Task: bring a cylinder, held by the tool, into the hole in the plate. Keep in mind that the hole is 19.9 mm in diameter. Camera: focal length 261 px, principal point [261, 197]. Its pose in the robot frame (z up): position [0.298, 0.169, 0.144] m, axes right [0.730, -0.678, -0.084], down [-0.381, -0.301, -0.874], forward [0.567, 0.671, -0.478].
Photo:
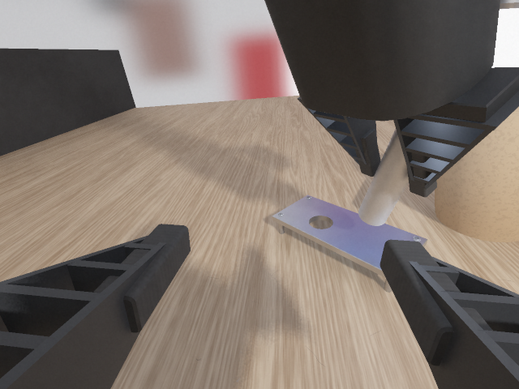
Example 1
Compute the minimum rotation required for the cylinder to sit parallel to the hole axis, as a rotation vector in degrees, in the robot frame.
[-17, 8, 0]
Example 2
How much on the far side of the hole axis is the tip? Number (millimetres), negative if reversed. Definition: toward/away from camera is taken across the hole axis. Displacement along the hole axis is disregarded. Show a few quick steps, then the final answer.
Tip at [372, 215], hole at [320, 222]
Gap along the axis ≈ 24.3 mm
Pushed straight in, it lands at [368, 243]
Its miss has a component of 15.9 px to the near side
Scale that way ≈ 0.76 px/mm
Offset = 15.9 / 0.76 = 20.9 mm
Final answer: -20.9
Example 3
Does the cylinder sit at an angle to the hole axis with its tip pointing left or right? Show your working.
Tip at [372, 215]
30 mm back along its center line: [388, 182]
If it were straight, that would be at [377, 174]
The difference has a component of 10.4 px right
At about 1.8 px/mm, that's 10.4 / 1.8 = 5.8 mm
Its upper end leans asin(5.8 / 30) = 11° that way, so its tip points left
Final answer: Left
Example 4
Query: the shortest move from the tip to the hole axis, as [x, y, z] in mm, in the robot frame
[0.5, 41.6, 0.0]
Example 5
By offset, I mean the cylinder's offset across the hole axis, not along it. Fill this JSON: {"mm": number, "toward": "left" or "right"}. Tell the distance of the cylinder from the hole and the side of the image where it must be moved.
{"mm": 36.0, "toward": "left"}
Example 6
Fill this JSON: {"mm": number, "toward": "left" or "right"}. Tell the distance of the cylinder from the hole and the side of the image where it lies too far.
{"mm": 36.0, "toward": "right"}
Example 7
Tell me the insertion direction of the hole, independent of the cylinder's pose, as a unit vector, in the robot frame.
[0.00, 0.00, -1.00]
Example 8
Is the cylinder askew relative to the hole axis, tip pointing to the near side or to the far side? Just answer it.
Far side
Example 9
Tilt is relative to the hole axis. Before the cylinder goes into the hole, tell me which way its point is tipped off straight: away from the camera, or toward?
Away
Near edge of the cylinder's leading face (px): [371, 225]
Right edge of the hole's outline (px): [333, 223]
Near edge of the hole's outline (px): [319, 229]
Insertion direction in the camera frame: [0.08, 0.87, 0.48]
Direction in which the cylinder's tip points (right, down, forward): [-0.03, 0.69, 0.72]
